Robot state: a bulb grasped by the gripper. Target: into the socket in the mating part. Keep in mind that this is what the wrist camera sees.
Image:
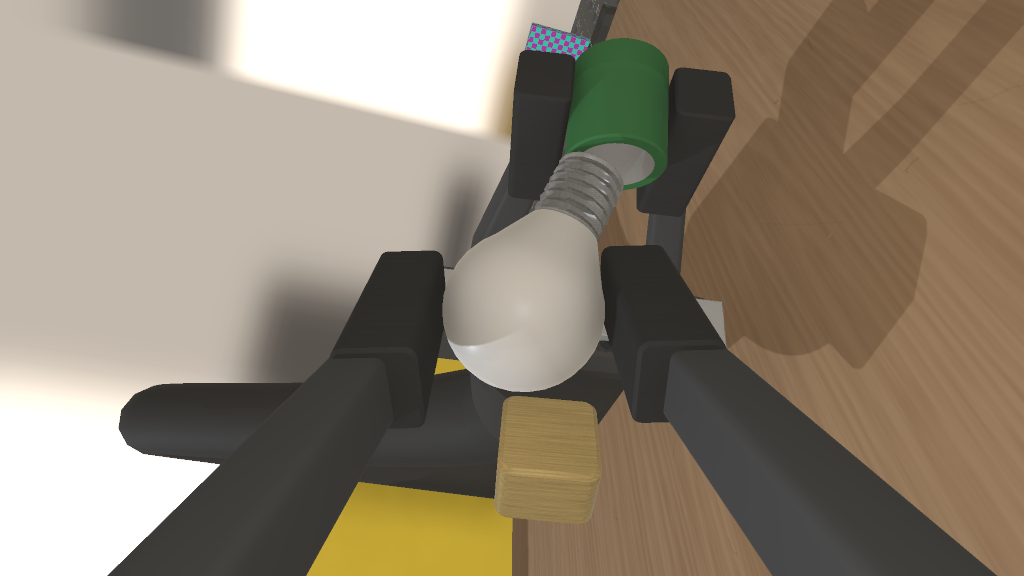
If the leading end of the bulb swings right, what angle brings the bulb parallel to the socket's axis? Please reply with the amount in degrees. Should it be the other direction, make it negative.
-19.4

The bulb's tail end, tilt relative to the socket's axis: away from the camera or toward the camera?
Toward

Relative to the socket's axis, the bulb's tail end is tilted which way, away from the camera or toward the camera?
Toward

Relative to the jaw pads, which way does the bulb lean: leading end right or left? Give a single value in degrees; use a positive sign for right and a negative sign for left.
27.2

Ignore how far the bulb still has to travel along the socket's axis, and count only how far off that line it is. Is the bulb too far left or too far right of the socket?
left

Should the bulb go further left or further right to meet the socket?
right

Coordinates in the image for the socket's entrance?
(614, 165)

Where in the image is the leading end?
(591, 173)

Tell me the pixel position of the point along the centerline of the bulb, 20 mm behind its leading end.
(549, 258)

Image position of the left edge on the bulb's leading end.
(560, 163)

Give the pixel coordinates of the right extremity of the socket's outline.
(654, 166)

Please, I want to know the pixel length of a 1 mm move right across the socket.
5.1

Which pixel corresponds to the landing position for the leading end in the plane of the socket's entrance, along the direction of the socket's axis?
(592, 163)
